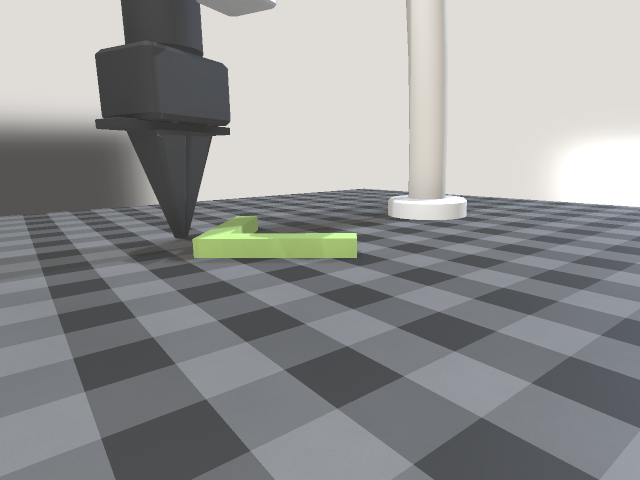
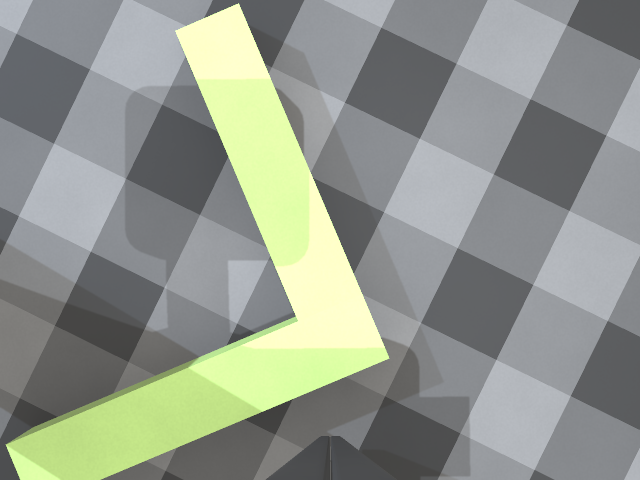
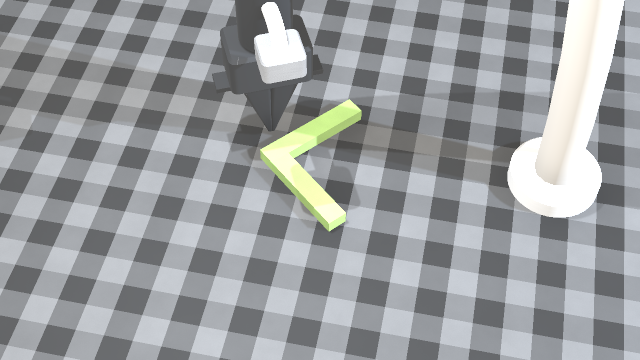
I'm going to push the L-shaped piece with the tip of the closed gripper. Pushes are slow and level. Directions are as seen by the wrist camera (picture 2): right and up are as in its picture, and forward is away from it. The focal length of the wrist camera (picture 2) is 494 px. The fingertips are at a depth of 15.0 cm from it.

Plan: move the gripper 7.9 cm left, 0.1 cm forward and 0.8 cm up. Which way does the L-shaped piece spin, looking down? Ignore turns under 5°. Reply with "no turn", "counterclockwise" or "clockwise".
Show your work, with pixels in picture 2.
The push goes from [330, 448] to [72, 421].
In picture 2, it goes mostly left.
The center of mass is at [233, 292].
The push's line passes below the center of mass.
Pushing left, below the center of mass, turns it clockwise.
Answer: clockwise
